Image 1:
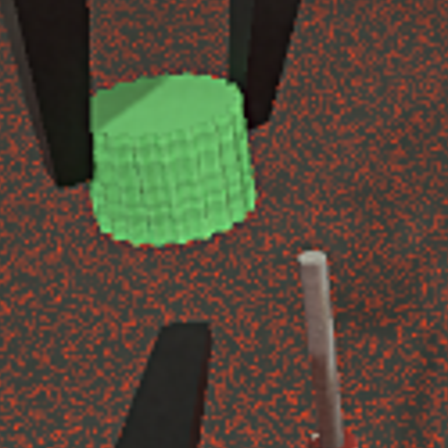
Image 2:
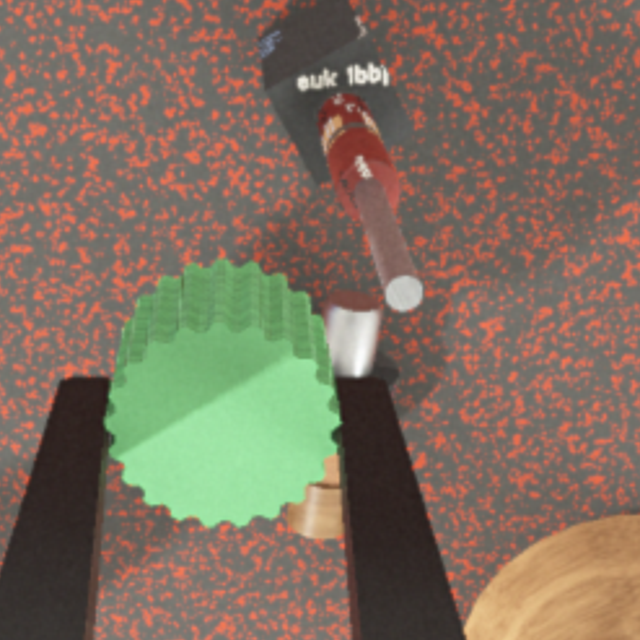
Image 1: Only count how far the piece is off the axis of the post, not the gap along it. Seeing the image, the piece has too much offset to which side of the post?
The left
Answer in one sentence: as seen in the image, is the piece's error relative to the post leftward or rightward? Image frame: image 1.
Its error is leftward.
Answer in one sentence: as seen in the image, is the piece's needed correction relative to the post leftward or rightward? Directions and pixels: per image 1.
Its needed correction is rightward.
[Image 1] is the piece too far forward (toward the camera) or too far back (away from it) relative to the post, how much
too far forward, 14 mm
